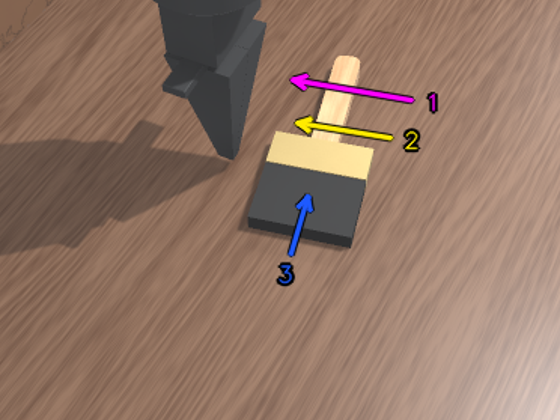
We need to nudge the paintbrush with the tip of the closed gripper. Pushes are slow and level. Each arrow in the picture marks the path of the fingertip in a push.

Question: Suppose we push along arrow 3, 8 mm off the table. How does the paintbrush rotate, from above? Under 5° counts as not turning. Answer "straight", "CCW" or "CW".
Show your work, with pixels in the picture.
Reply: The push goes from (291, 254) to (307, 196).
In the picture, it goes mostly up.
The center of mass is at (320, 160).
The push's line passes through the center of mass.
Pushing up, through the center of mass, slides it with almost no turn.
Answer: straight
